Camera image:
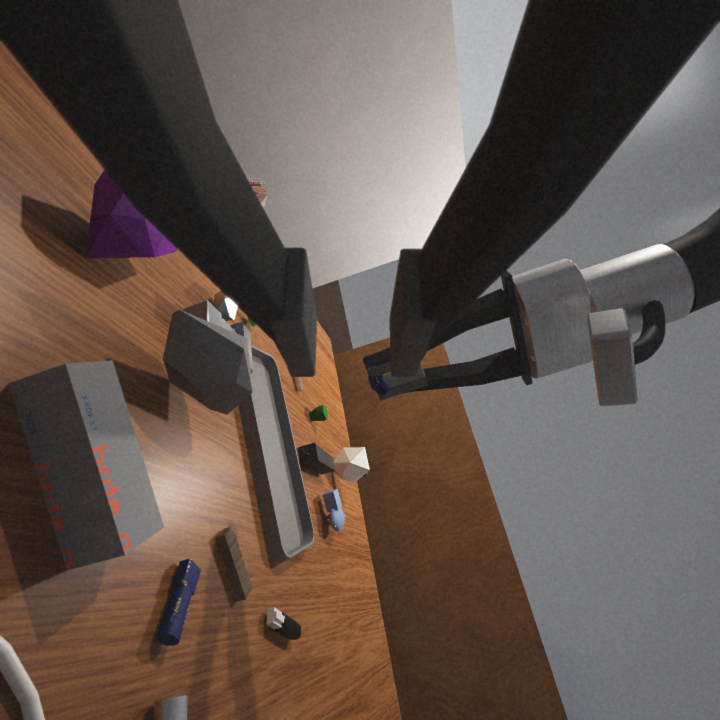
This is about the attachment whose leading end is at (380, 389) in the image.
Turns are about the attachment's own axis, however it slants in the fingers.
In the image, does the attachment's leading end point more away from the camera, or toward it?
toward
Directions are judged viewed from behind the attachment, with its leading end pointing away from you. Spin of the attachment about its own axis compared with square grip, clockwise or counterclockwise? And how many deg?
clockwise, 28°
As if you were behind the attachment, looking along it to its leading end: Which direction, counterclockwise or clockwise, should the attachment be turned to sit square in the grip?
counterclockwise
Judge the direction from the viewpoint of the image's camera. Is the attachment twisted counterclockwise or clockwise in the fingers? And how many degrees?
counterclockwise, 28°
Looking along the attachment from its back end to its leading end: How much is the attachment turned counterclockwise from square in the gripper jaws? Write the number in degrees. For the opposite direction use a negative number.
-28
